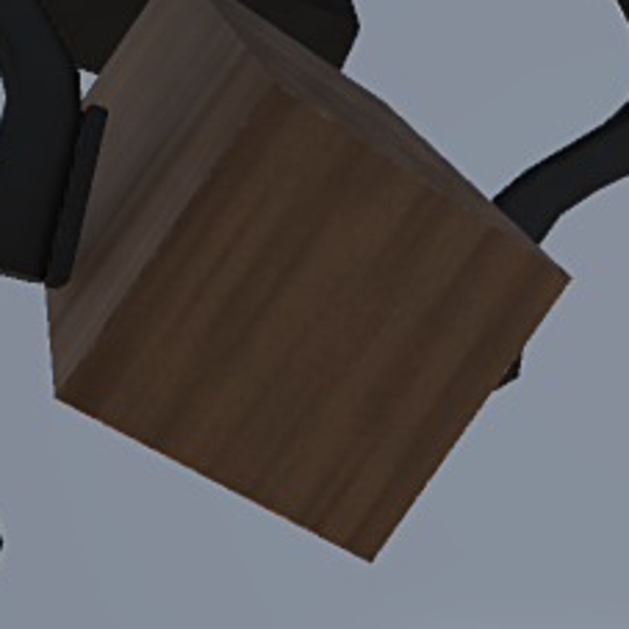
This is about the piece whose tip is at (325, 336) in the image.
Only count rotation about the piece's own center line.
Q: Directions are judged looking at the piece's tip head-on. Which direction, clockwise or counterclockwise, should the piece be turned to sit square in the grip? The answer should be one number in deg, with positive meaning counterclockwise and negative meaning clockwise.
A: 17

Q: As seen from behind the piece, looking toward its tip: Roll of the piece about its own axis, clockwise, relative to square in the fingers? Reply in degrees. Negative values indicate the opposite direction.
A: -17

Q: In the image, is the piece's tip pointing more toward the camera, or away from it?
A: Toward

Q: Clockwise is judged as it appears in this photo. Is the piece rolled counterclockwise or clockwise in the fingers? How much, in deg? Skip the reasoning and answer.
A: Clockwise, 17 deg
